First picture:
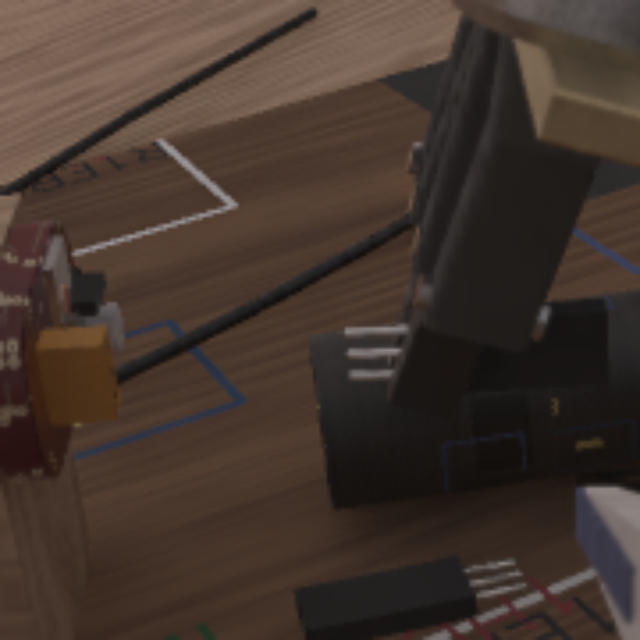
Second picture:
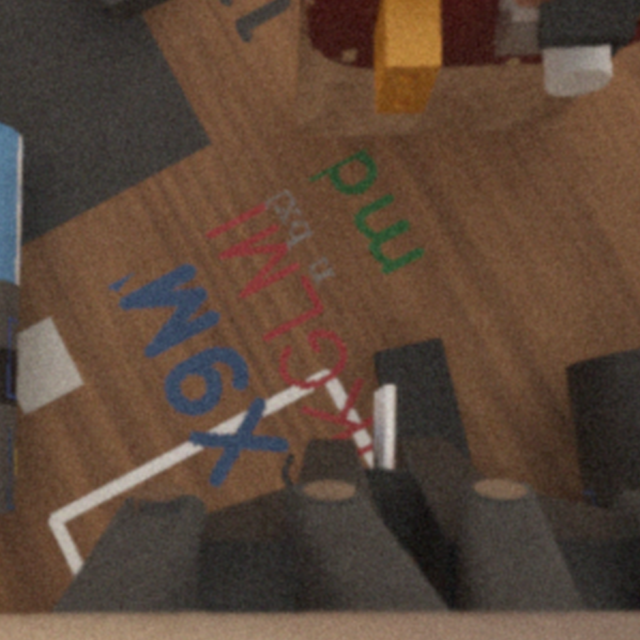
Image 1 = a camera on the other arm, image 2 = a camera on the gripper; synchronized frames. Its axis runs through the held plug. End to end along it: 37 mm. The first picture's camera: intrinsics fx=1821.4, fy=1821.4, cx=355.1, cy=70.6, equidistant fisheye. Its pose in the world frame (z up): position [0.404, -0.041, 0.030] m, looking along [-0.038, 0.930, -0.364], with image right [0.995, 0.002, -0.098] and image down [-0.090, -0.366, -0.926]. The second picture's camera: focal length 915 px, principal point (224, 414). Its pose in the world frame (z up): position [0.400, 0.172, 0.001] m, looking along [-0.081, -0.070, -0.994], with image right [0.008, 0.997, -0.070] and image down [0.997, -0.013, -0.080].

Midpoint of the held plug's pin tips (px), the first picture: (347, 354)
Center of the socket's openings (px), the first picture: (111, 373)
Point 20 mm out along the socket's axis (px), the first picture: (247, 363)
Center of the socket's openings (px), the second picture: (406, 91)
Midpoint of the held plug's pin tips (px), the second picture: (384, 389)
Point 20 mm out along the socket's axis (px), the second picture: (410, 261)
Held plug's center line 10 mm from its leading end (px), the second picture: (382, 479)
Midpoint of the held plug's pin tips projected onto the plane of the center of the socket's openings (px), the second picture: (378, 84)
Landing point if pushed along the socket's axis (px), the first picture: (106, 373)

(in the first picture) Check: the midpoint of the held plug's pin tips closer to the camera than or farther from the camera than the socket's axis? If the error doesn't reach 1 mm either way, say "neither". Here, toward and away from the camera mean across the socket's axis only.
Closer

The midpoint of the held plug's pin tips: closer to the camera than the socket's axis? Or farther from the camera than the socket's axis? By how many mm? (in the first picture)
Closer, 4.0 mm

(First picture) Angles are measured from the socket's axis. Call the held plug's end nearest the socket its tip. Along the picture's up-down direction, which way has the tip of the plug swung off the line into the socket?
Upward

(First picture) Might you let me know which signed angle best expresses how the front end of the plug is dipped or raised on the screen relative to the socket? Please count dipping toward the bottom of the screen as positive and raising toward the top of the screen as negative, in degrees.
-2°

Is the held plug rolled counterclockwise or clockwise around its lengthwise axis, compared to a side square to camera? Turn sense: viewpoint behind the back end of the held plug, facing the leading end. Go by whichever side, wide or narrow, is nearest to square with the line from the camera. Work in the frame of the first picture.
Counterclockwise

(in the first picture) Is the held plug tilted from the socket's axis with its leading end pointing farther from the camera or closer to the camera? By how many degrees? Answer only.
Farther, 2°
